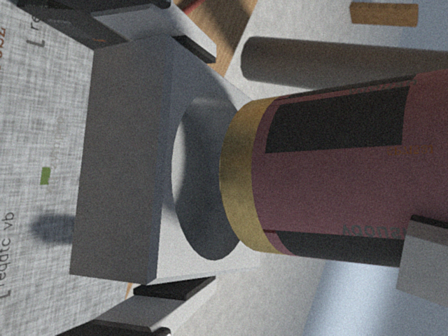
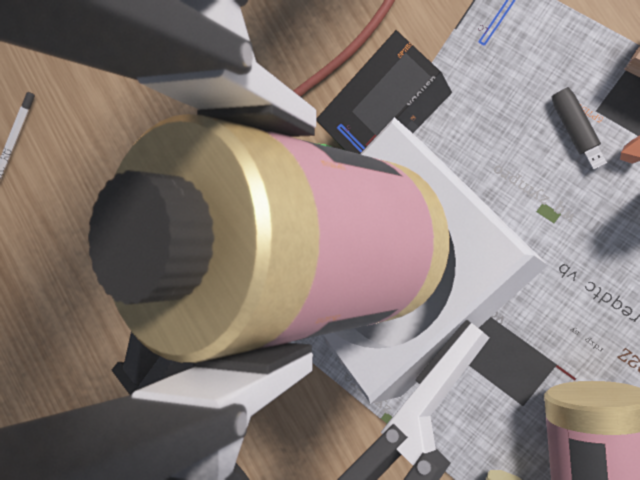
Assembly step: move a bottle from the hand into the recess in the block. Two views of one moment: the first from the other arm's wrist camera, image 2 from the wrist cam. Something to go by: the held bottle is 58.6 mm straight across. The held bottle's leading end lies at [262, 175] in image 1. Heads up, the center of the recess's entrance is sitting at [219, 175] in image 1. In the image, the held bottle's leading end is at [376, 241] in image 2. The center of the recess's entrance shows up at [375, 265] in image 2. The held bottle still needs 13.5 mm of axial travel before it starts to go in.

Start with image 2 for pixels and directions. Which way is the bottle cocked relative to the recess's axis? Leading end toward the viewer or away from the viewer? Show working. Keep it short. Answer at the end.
Leading end at [376, 241]
50 mm back along its center line: [292, 239]
If it were straight, that would be at [308, 216]
The difference has a component of 9.3 px away from the viewer
At about 2.82 px/mm, that's 9.3 / 2.82 = 3.3 mm
Its back end leans asin(3.3 / 50) = 4° that way, so its leading end points toward the viewer
Answer: Toward
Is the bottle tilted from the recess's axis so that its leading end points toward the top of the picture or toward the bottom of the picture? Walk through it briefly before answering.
Leading end at [376, 241]
50 mm back along its center line: [292, 239]
If it were straight, that would be at [308, 216]
The difference has a component of 26.8 px toward the bottom of the picture
At about 3.36 px/mm, that's 26.8 / 3.36 = 8.0 mm
Its back end leans asin(8.0 / 50) = 9° that way, so its leading end points toward the top of the picture
Answer: Up
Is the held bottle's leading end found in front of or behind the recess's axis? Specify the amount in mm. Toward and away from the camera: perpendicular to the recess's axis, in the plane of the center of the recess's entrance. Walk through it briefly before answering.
Image 2: leading end at [376, 241], recess at [375, 265]
Image 1: leading end at [262, 175], recess at [219, 175]
Let g be the gap along the axis, d the offset away from image 2's camera, and s the offset downward in image 2
s ≈ -9.0 mm
In image 2 it looks 1.9 mm out along the axis: 0.42 g + 0.91 d + 0.04 s = 1.9
In image 1 it looks 16.6 mm out along the axis: 0.88 g - 0.17 d - 0.44 s = 16.6
Solving: g = 13.6 mm, d = -3.8 mm
Answer: In front, 3.8 mm
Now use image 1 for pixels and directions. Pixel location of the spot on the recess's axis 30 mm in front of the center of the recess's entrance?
[295, 174]
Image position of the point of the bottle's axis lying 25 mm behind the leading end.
[322, 173]
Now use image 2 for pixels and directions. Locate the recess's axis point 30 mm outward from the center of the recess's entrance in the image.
[340, 256]
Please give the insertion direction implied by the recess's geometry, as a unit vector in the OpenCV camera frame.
[0.49, 0.15, 0.86]
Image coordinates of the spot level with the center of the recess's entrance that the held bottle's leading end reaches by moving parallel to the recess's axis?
[390, 246]
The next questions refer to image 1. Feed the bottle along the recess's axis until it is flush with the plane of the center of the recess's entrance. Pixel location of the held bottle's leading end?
[231, 175]
